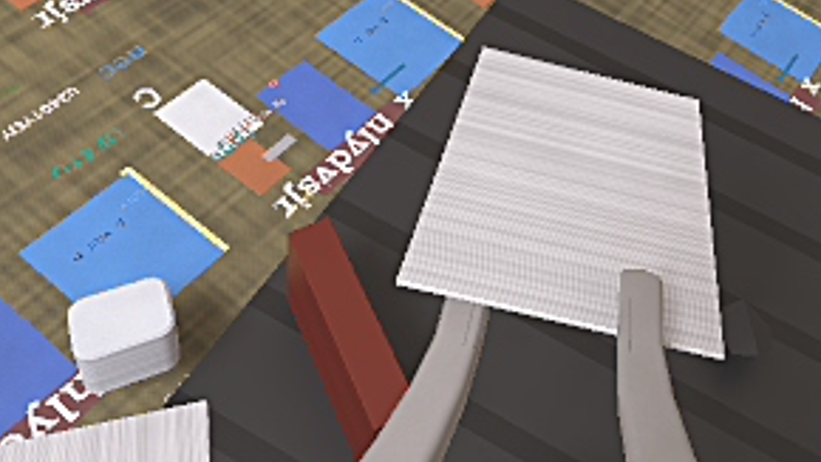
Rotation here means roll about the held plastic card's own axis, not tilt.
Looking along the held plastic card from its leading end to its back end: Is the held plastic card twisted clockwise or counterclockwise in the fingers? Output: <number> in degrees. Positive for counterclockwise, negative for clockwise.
+13
